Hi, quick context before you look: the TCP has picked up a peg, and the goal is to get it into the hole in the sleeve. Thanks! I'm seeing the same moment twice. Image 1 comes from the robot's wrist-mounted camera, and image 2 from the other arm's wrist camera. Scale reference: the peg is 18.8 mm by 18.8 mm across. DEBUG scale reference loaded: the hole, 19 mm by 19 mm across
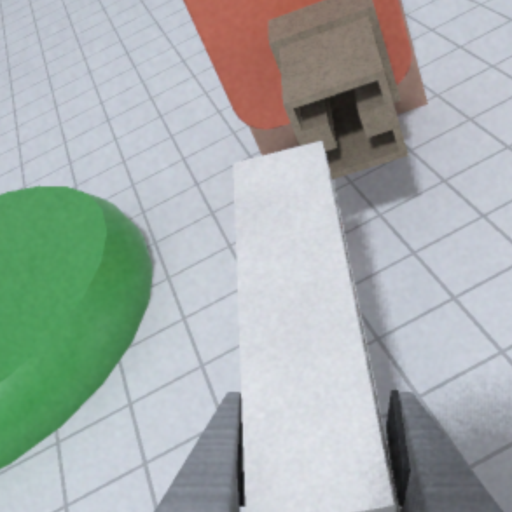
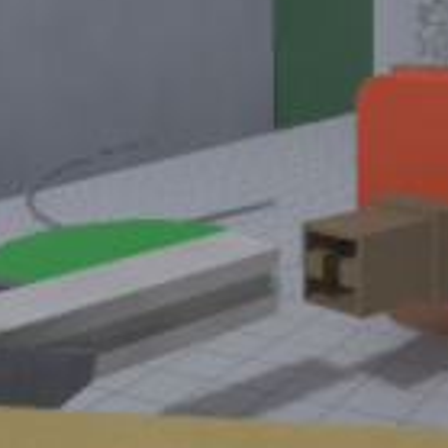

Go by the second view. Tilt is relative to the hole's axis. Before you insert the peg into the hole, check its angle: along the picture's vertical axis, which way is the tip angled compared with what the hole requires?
Up
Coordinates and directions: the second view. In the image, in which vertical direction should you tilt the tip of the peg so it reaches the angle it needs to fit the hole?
Down
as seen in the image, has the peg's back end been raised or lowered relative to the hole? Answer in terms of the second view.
it's been lowered.
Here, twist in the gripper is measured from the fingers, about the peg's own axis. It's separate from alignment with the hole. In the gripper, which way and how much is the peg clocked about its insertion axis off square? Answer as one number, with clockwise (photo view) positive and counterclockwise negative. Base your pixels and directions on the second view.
-14°
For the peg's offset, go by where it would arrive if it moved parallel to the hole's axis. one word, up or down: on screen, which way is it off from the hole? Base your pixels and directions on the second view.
up
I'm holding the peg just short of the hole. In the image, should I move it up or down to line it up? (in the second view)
down
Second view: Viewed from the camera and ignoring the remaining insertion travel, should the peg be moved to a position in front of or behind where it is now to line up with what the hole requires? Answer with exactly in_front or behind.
in_front
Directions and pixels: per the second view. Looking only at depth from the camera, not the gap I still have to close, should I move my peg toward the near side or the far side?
Toward the near side.
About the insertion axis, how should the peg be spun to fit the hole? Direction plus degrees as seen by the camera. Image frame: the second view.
CCW 6°
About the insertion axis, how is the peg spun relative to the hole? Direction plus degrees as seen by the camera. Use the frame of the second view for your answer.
CW 6°
